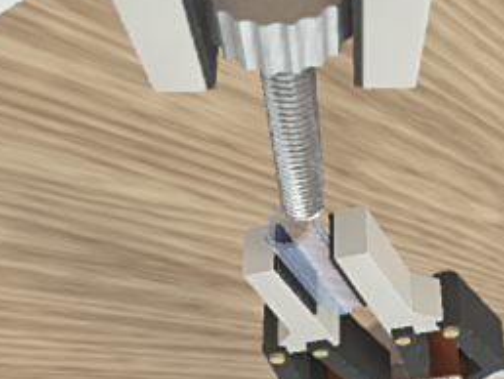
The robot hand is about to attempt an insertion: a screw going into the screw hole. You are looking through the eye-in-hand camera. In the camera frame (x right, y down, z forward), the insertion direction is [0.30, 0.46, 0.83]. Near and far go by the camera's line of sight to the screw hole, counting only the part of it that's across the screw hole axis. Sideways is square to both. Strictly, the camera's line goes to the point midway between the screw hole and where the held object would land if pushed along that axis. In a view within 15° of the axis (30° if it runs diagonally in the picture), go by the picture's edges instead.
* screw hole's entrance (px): (288, 224)
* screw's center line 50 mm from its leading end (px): (282, 25)
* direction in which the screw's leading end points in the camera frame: [0.00, 0.52, 0.85]
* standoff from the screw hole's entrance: 21.2 mm
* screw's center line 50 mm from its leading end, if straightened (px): (192, 45)
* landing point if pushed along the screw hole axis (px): (335, 249)

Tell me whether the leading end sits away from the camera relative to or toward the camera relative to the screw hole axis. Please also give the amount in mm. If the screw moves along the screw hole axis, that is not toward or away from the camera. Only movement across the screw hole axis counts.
toward, 14.8 mm

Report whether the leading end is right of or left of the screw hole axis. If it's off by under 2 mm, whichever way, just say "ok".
right

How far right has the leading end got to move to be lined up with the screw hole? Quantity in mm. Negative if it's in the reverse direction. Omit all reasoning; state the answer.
-5.7

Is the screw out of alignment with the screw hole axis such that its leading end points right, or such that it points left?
left
